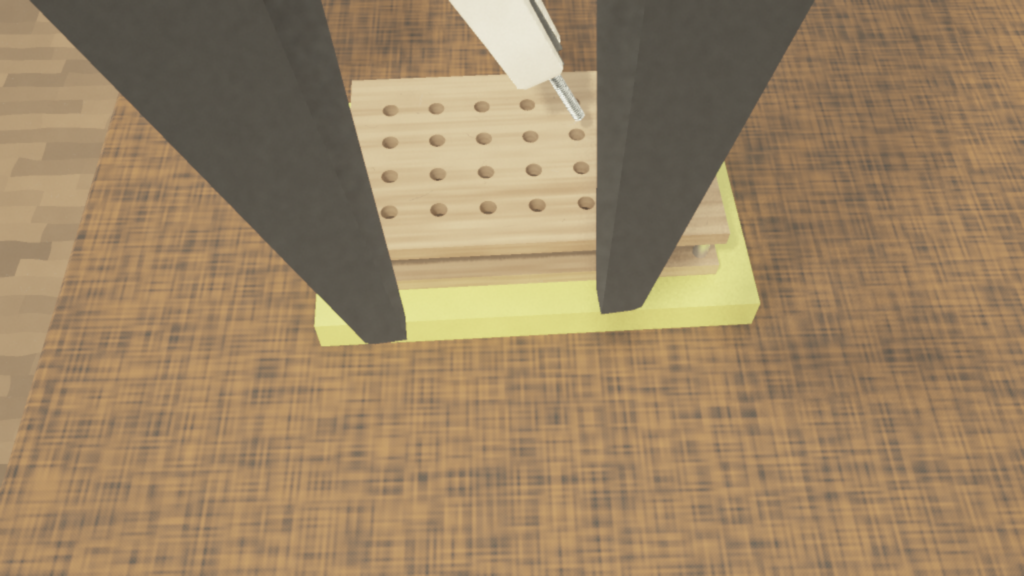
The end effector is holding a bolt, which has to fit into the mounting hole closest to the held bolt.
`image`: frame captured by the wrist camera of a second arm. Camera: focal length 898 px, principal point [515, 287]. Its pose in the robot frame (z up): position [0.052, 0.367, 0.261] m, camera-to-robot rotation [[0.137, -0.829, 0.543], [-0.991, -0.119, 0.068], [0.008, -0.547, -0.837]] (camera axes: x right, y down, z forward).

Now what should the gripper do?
Tilt the bolt's tail end 28.1 degrees to the right, pivoting on its tip. Then slide it straight in.
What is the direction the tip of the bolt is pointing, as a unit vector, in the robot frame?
[0.01, -0.47, -0.88]
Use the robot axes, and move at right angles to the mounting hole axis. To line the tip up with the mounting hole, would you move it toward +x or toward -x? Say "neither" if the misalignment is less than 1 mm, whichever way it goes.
neither
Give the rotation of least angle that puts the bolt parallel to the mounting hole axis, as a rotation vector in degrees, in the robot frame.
[28, 0, 0]
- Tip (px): [579, 116]
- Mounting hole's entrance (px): [576, 134]
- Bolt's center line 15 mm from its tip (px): [559, 85]
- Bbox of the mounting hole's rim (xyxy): [568, 128, 584, 140]
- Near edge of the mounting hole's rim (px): [576, 140]
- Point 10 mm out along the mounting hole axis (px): [578, 113]
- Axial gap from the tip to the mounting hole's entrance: 0.9 cm
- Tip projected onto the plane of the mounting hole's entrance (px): [577, 135]
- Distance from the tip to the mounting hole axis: 0.1 cm
